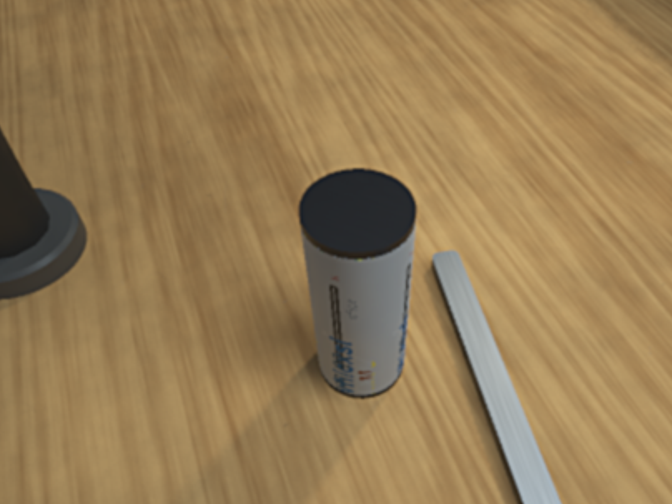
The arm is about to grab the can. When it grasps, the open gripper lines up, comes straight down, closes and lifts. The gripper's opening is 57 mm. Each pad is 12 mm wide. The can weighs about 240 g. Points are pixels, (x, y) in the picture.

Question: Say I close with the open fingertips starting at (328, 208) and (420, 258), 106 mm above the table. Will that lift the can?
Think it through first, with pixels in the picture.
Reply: Way in: clear.
The fingers overlap it by 28 mm from their tips.
Width at the pads: 51 mm
Once gripped, the pads press on it about 15° from head-on.
Weight: about 240 g
Center of mass: (360, 296), 13 mm horizontally from the middle of where it's gripped
The pads can hold that.
Answer: Yes
